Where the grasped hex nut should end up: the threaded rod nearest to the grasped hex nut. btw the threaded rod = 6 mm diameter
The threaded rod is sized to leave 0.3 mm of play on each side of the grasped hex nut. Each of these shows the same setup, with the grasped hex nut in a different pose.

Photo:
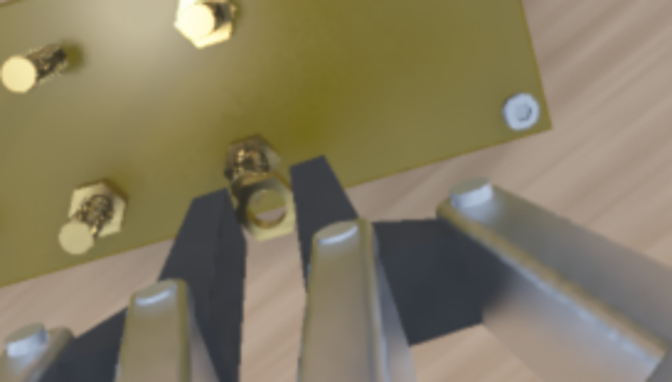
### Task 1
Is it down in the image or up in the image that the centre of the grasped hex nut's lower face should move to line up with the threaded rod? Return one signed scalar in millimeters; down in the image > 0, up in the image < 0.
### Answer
-2.1

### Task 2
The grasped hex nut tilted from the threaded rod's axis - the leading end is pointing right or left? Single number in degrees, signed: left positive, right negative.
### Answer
-2

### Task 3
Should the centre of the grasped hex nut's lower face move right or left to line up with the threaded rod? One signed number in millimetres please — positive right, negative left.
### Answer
-3.4
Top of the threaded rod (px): (247, 188)
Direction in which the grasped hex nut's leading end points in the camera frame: [0.01, -0.17, 0.99]

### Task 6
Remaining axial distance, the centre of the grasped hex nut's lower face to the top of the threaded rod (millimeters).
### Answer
Unclear from nearly end-on: roughly 0 to 4 mm. A side view would help.

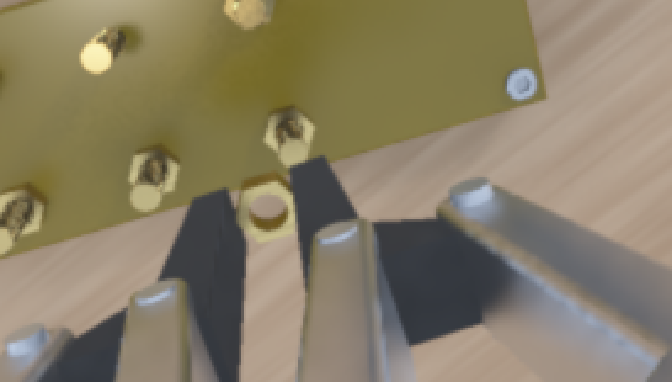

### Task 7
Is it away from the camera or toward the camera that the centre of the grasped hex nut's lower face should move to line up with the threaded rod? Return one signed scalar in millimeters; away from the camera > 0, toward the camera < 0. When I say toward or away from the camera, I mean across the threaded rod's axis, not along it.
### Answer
0.0

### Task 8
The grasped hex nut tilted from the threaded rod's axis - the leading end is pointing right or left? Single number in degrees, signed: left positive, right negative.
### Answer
0

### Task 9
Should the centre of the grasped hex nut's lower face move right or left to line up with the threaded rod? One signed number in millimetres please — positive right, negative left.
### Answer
+5.7
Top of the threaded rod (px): (293, 154)
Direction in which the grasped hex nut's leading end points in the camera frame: [-0.07, -0.32, 0.94]
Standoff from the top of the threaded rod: 26.2 mm
